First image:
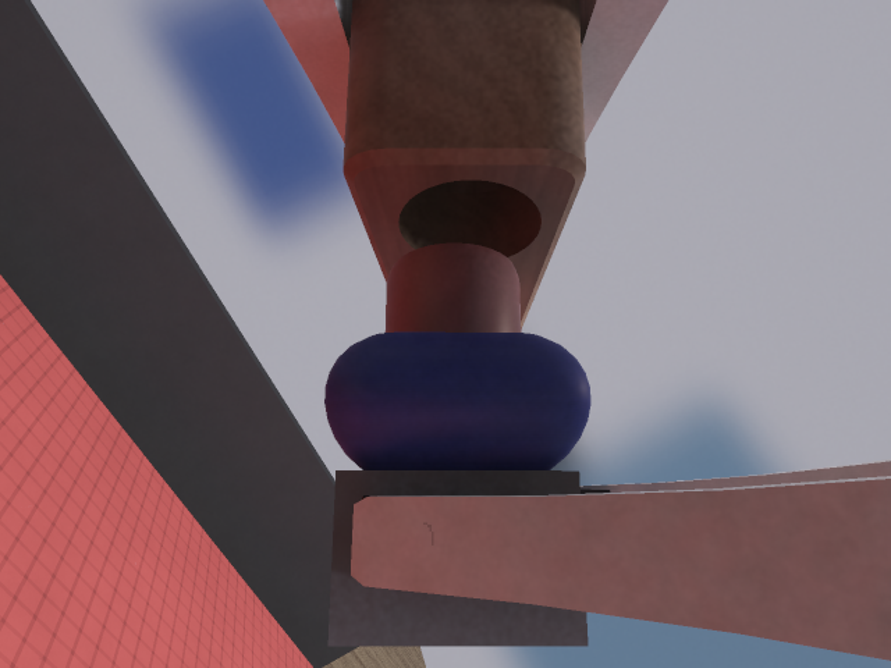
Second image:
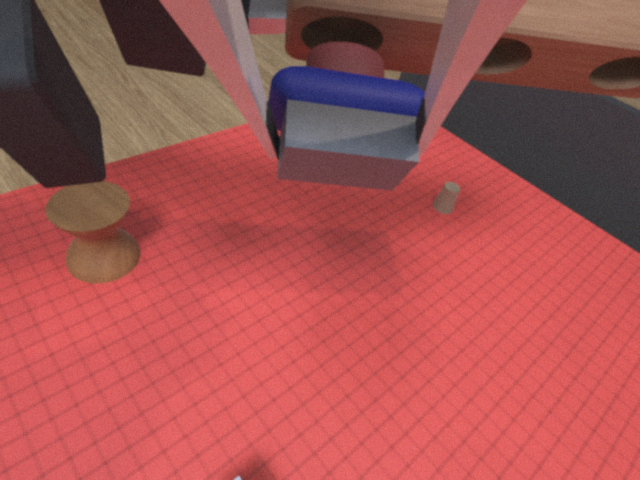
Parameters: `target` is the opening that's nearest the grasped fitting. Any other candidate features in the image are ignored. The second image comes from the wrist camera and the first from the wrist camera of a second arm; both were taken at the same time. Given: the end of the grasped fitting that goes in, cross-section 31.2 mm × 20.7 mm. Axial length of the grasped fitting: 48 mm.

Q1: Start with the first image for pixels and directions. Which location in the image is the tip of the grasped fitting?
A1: (452, 279)

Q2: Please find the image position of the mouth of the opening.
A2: (469, 229)

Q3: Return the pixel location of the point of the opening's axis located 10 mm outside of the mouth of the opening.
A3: (469, 289)

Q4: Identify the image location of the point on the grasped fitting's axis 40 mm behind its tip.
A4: (453, 546)

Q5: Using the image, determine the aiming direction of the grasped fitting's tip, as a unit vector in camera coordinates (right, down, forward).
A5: [0.00, -0.97, 0.24]

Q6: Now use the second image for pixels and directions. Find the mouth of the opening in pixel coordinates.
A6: (342, 38)

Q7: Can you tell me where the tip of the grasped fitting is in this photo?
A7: (345, 60)

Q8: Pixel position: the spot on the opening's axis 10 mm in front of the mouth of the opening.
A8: (342, 60)

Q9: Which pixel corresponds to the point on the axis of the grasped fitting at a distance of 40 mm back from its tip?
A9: (344, 152)

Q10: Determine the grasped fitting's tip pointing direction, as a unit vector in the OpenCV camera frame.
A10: [0.02, -0.96, 0.28]

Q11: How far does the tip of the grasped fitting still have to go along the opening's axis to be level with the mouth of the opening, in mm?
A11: 7.7 mm

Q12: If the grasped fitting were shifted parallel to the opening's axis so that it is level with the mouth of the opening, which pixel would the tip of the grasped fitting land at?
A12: (345, 43)

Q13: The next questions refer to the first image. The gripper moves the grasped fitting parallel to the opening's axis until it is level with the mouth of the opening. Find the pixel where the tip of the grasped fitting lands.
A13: (453, 233)

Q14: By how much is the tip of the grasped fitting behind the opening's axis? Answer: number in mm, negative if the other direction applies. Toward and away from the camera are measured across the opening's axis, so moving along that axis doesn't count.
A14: 1.8

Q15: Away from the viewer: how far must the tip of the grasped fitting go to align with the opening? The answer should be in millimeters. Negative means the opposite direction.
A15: -1.8

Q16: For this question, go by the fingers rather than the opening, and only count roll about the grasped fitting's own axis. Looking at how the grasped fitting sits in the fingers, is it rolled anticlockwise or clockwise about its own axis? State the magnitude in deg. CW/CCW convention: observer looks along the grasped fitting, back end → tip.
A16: clockwise, 15°

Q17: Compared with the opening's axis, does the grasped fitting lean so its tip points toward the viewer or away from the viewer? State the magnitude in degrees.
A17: away, 1°

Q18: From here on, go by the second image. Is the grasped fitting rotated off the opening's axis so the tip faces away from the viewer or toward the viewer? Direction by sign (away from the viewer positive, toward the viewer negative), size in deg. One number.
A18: 1
